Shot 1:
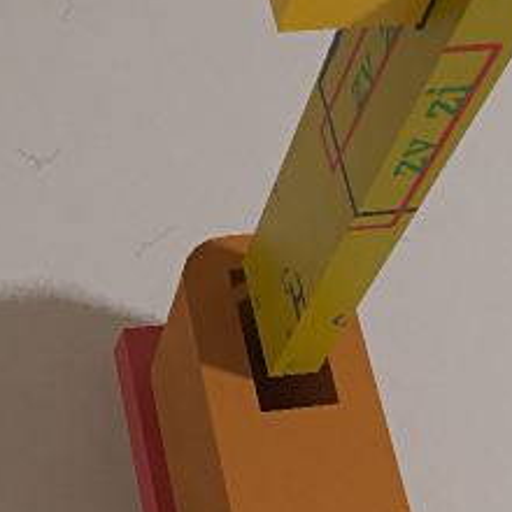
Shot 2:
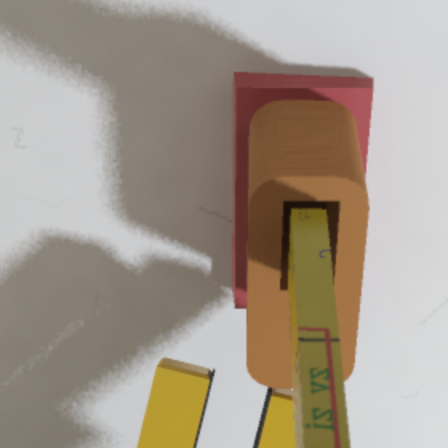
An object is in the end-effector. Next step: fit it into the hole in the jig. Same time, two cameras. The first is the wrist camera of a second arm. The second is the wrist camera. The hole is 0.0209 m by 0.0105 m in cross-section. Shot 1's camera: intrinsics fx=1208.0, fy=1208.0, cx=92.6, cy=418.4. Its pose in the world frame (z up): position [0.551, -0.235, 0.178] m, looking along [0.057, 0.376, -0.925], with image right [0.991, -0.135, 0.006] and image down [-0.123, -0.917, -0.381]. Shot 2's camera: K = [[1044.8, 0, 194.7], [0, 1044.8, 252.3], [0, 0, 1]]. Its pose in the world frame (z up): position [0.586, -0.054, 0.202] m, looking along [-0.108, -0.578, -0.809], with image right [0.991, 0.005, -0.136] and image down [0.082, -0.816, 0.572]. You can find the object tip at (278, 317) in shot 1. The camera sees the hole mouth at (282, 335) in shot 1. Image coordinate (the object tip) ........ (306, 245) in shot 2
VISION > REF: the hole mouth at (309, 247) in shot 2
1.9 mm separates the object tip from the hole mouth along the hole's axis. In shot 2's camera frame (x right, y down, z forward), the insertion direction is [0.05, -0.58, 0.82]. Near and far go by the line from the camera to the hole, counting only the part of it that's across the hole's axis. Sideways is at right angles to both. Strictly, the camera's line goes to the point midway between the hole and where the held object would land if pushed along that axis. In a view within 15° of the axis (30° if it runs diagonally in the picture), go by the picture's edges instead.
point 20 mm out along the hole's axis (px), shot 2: (314, 312)
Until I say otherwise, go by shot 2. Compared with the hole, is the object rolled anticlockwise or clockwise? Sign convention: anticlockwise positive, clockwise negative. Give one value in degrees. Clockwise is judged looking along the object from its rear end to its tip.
0.0
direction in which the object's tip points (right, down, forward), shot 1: [-0.09, 0.39, 0.91]
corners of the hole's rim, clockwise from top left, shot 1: (228, 269), (303, 262), (339, 403), (260, 412)
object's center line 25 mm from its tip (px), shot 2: (312, 329)
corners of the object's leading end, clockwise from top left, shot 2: (293, 209), (323, 209), (319, 279), (290, 278)
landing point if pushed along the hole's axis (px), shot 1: (275, 324)
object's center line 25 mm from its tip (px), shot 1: (331, 211)
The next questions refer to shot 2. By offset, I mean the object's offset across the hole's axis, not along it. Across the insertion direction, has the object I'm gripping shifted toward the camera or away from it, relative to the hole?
It has shifted toward the camera.
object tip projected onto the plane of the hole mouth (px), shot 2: (306, 239)
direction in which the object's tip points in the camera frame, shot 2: [0.05, -0.58, 0.82]
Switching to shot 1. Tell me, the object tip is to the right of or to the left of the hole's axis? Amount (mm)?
1.6 mm left
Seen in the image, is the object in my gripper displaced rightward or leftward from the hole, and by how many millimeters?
Leftward, 1.6 mm
